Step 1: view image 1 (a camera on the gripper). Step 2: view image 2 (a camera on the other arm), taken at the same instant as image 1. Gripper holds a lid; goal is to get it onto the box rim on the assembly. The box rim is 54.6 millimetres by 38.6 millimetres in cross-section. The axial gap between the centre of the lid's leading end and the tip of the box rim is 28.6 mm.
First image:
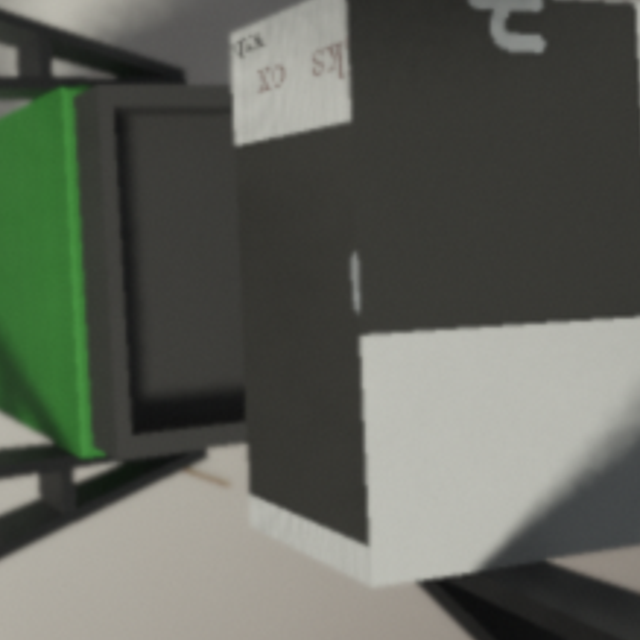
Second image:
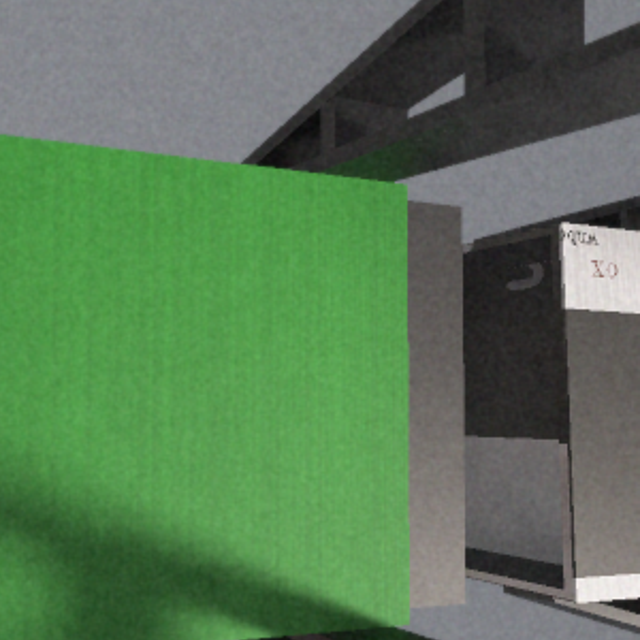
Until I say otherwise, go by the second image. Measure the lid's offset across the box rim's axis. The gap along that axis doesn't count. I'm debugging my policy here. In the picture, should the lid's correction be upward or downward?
Upward

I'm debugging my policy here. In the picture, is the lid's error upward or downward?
Downward

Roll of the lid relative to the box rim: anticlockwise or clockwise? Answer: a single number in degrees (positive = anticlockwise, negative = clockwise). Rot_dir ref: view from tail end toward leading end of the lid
-1

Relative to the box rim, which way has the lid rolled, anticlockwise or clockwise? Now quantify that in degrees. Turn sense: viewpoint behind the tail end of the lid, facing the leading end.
clockwise, 1°

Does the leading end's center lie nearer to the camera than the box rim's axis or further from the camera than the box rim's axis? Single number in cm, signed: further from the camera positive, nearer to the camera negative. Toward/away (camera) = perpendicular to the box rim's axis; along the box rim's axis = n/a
0.84

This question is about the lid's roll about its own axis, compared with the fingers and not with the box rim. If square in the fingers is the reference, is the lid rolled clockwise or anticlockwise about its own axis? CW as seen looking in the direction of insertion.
anticlockwise
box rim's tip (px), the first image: [226, 263]
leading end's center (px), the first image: [390, 270]
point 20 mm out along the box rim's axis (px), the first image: [296, 264]
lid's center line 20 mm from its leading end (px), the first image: [504, 272]
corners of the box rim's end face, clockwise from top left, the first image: [97, 85], [325, 84], [347, 431], [117, 460]
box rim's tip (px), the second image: [353, 401]
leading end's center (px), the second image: [442, 409]
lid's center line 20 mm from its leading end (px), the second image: [523, 410]
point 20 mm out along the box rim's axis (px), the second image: [448, 402]
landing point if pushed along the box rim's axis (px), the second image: [314, 407]
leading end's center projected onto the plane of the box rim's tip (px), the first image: [275, 268]
